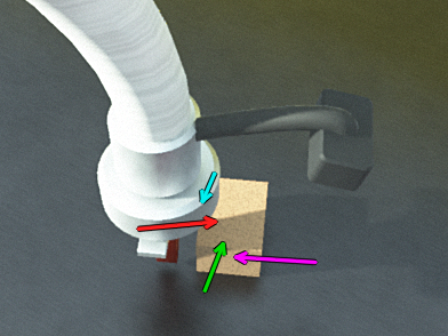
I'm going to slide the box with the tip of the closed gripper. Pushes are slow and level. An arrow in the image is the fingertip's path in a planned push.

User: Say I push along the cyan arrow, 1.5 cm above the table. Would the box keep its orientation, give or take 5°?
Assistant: No.
